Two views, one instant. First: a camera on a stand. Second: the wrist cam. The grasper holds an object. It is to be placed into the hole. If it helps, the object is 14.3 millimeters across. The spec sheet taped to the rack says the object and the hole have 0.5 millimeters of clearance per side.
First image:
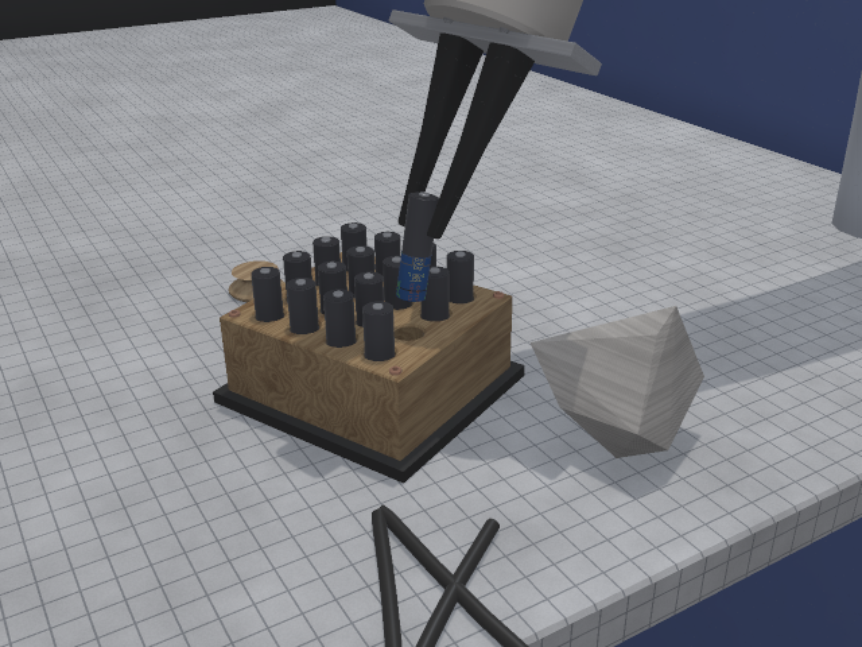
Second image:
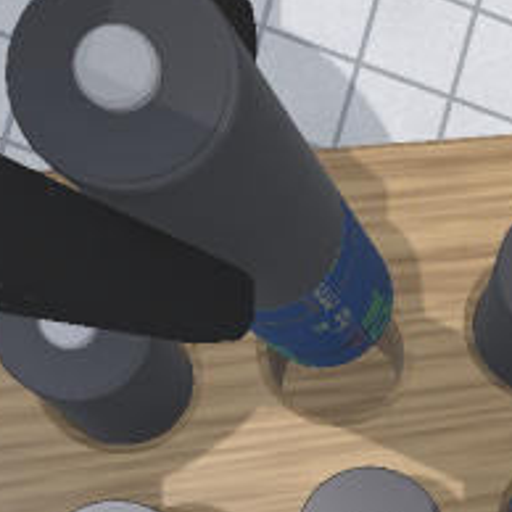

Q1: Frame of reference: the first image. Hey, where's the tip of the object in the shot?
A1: (410, 297)

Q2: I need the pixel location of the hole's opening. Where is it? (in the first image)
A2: (408, 331)

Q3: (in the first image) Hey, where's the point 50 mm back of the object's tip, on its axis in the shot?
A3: (424, 195)

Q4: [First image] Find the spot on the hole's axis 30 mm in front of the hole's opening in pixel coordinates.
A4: (407, 276)

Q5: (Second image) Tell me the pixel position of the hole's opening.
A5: (336, 349)

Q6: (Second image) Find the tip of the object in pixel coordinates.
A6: (321, 296)

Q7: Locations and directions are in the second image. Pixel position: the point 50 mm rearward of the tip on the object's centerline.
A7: (121, 73)

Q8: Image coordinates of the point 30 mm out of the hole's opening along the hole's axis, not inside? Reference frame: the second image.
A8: (327, 278)

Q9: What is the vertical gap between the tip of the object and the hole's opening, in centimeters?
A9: 1.92 cm

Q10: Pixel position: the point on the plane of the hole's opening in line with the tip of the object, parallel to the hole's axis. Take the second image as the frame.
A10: (328, 339)

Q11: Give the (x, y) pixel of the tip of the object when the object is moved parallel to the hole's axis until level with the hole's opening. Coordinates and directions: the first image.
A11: (411, 332)

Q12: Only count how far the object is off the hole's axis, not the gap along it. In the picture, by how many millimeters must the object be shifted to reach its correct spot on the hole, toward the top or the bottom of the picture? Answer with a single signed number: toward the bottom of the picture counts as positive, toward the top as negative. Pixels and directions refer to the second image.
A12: +1.1 mm

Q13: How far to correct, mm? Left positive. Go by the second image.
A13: -0.9 mm

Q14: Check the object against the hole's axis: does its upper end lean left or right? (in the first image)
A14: right

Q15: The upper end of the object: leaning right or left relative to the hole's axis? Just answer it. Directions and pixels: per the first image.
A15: right

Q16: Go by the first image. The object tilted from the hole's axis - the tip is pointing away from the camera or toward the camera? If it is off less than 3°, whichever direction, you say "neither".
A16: toward

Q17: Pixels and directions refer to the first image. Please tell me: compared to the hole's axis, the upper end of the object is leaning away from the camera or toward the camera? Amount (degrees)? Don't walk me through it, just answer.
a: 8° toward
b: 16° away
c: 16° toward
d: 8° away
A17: d
